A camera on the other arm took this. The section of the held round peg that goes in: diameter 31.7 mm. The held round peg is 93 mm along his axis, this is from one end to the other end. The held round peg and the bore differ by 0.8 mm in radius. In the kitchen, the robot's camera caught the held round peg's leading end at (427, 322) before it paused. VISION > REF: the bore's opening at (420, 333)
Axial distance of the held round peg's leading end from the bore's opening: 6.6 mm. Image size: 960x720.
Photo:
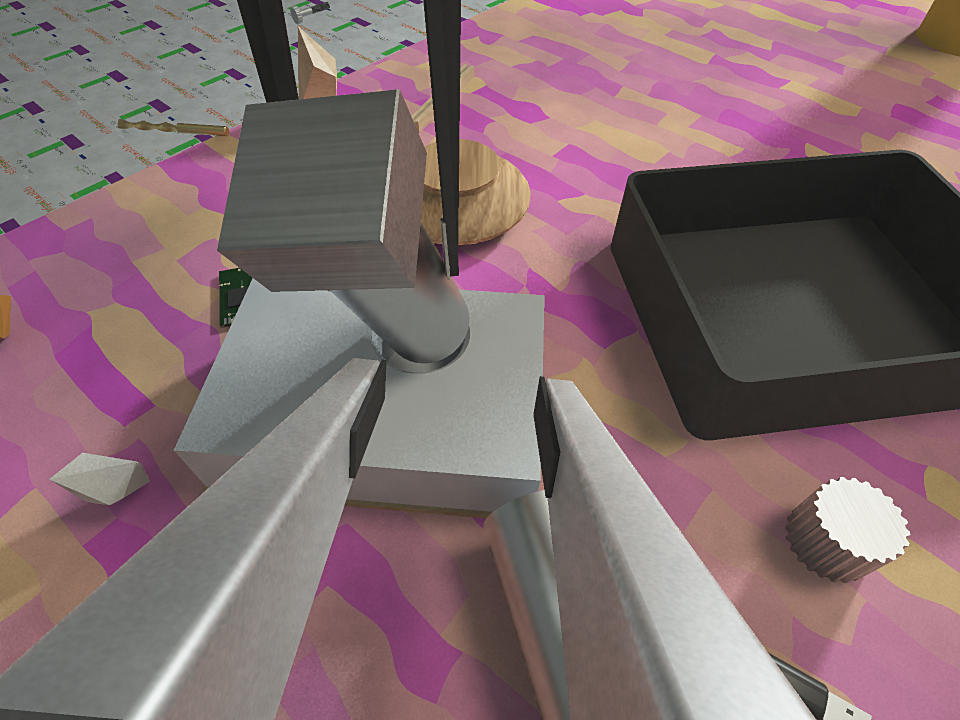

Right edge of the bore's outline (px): (464, 329)
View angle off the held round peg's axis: 26°
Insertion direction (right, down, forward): [0.00, 0.60, 0.80]
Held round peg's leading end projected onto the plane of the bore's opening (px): (428, 333)
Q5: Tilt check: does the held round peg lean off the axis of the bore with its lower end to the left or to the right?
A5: Right
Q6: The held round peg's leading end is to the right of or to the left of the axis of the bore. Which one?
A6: Right
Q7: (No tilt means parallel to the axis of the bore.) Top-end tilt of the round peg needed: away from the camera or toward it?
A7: The top end needs tilting 19° away from the camera.
